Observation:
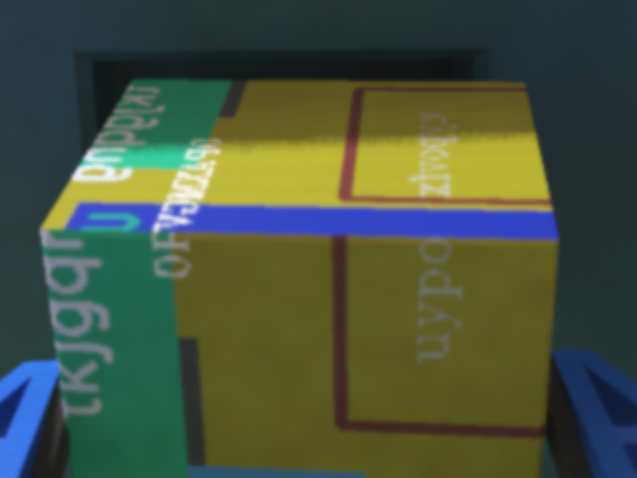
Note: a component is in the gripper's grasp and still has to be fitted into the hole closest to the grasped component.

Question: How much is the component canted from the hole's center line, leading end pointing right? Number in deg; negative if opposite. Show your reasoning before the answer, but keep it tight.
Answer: Leading end at [328, 252]
30 mm back along its center line: [310, 373]
If it were straight, that would be at [335, 375]
The difference has a component of 25.4 px left
At about 8.65 px/mm, that's 25.4 / 8.65 = 2.9 mm
Its tail end leans asin(2.9 / 30) = 6° that way, so its leading end points right
Final answer: 6
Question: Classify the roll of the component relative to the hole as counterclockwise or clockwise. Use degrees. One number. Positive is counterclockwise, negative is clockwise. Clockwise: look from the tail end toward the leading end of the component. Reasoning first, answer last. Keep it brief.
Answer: Across its leading end, its midline runs from [152, 248] to [509, 256]
Matched to the hole, that would run from [152, 244] to [509, 260]
So it's rolled about 1° counterclockwise
Final answer: 1
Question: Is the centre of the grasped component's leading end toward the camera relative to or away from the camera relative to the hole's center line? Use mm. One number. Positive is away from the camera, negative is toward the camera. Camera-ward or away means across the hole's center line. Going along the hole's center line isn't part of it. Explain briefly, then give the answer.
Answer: Leading end at [328, 252], hole at [283, 235]
Gap along the axis ≈ 4.8 mm
Pushed straight in, it lands at [327, 236]
Its miss has a component of 1.8 px away from the camera
Scale that way ≈ 6.28 px/mm
Offset = 1.8 / 6.28 = 0.3 mm
Final answer: 0.3
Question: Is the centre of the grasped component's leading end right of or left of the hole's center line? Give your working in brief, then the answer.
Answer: Leading end at [328, 252], hole at [283, 235]
Gap along the axis ≈ 4.8 mm
Pushed straight in, it lands at [327, 236]
Its miss has a component of 43.5 px right
Scale that way ≈ 7.07 px/mm
Offset = 43.5 / 7.07 = 6.2 mm
Final answer: Right
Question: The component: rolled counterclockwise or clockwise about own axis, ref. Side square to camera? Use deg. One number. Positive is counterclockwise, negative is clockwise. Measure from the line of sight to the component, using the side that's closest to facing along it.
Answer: 8
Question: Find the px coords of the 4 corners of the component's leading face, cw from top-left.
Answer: [138, 82], [519, 84], [501, 407], [164, 395]
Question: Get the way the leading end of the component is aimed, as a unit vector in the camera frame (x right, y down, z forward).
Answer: [0.11, -0.43, 0.90]
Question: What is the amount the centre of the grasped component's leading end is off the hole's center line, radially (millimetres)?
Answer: 6.2 mm
